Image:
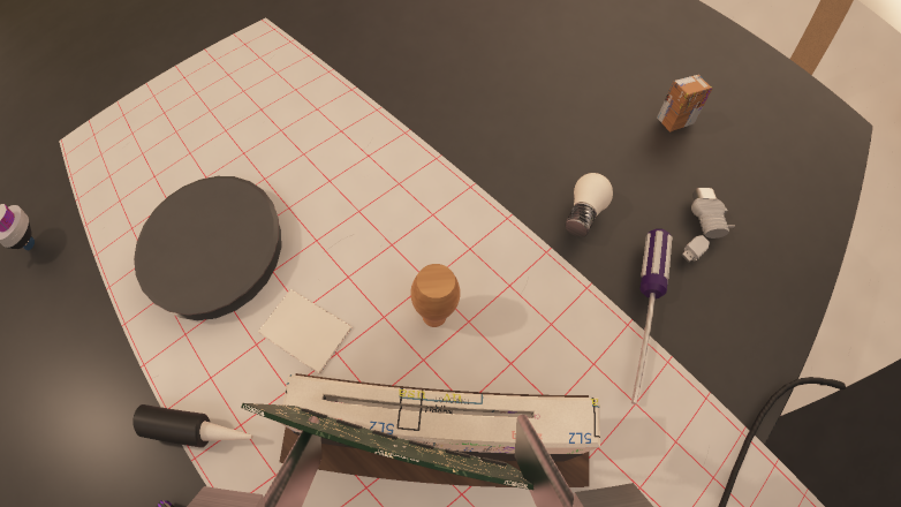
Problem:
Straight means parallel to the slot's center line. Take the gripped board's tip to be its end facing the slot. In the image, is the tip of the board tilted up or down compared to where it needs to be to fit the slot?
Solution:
up

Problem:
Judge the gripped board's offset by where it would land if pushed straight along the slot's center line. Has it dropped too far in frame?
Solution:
Yes

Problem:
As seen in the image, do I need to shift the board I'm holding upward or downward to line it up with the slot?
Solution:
upward

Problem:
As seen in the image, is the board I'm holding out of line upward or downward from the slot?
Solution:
downward

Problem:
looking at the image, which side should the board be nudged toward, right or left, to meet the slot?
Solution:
right

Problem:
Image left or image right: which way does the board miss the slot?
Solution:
Image left

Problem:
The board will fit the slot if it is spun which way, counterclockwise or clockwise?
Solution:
counterclockwise

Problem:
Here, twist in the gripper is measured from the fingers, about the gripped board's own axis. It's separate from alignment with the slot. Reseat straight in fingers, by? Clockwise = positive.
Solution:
-16°
